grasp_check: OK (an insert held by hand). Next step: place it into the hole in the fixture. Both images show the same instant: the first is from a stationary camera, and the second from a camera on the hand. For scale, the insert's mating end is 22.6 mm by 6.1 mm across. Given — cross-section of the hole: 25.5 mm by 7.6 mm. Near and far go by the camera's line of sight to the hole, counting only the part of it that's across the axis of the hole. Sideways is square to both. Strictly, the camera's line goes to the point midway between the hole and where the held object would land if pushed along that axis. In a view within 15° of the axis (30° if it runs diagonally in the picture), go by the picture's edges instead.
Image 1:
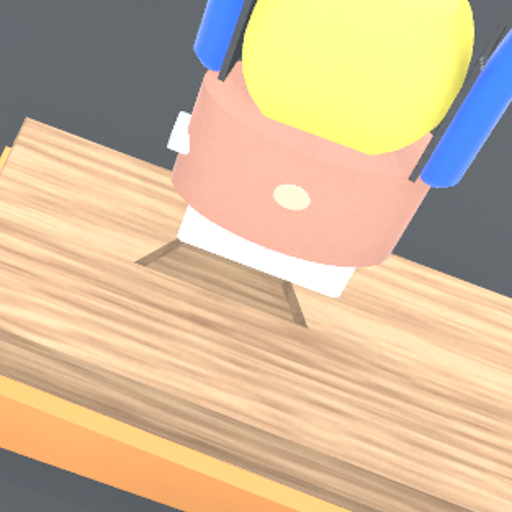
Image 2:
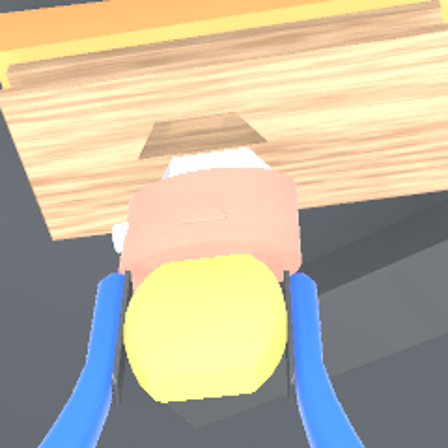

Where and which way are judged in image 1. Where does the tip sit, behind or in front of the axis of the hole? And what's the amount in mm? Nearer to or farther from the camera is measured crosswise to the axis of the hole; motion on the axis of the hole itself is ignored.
1 mm in front
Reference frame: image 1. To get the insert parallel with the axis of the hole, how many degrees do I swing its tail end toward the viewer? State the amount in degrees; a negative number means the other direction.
0
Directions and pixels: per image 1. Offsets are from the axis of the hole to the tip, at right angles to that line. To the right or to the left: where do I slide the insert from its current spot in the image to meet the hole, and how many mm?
To the left, 3 mm
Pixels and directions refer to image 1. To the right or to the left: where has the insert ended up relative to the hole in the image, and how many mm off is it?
To the right, 3 mm
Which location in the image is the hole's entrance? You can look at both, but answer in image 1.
(228, 273)
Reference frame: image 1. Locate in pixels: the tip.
(262, 252)
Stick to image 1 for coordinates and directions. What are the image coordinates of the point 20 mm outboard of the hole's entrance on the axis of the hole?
(264, 190)
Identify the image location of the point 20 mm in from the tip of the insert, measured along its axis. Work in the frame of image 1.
(303, 163)
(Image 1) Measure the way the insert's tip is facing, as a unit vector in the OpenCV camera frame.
[-0.10, 0.46, 0.88]
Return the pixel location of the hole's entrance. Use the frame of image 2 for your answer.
(198, 134)
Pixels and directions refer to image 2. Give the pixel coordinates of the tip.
(213, 165)
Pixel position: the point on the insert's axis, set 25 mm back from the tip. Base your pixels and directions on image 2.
(209, 255)
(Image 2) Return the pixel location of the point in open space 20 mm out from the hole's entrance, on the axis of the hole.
(194, 198)
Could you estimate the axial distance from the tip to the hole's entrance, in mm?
9
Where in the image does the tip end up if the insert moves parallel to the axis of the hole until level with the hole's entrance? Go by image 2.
(214, 137)
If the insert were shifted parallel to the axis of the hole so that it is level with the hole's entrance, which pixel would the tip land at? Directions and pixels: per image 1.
(245, 288)
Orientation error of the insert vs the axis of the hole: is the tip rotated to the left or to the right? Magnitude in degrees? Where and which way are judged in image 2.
0°
